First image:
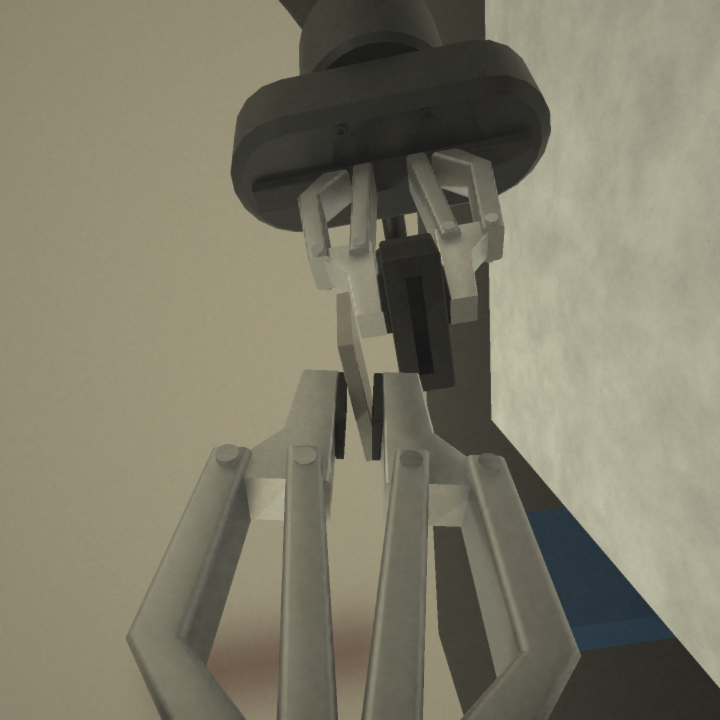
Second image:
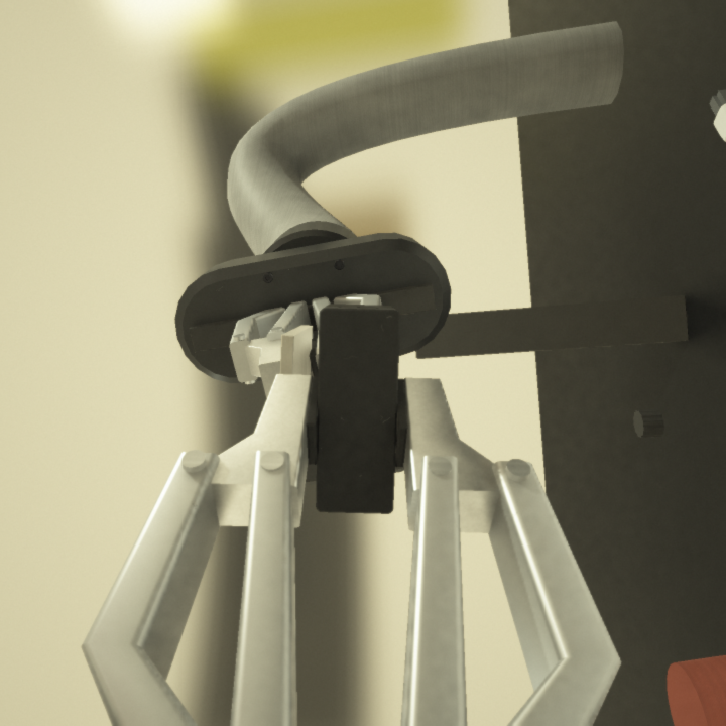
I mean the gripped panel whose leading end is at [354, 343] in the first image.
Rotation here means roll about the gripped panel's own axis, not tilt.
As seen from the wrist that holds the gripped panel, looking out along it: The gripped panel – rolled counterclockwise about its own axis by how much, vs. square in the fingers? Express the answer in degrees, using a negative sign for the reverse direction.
+13

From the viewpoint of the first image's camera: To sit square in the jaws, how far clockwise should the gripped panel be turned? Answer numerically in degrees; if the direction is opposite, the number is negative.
+13

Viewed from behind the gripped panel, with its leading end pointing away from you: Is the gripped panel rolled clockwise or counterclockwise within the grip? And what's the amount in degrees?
13 deg counterclockwise

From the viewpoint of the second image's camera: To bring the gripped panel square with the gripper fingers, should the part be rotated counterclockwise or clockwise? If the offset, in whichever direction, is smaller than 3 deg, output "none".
counterclockwise

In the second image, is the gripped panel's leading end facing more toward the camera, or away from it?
toward
